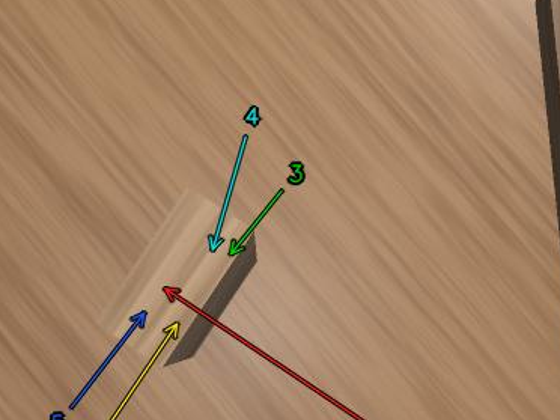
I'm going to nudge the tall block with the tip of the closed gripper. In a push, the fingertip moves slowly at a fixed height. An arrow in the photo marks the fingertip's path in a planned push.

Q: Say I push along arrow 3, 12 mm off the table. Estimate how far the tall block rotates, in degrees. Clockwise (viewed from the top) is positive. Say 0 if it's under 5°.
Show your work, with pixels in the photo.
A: The push goes from [281, 190] to [230, 253].
In the photo, it goes mostly down.
The center of mass is at [190, 286]. Projected to the push's height, it's at [199, 292].
The push's line passes through the center of mass.
Pushing down, through the center of mass, slides it with almost no turn.
Answer: 0
